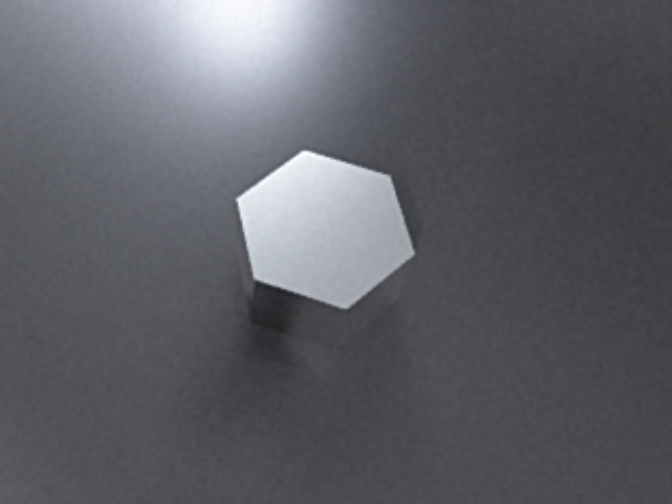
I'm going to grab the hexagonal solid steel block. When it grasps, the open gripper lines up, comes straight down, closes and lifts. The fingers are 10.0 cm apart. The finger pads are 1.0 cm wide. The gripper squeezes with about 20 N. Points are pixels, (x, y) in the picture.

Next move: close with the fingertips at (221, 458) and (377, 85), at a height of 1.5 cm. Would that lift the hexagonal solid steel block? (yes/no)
yes
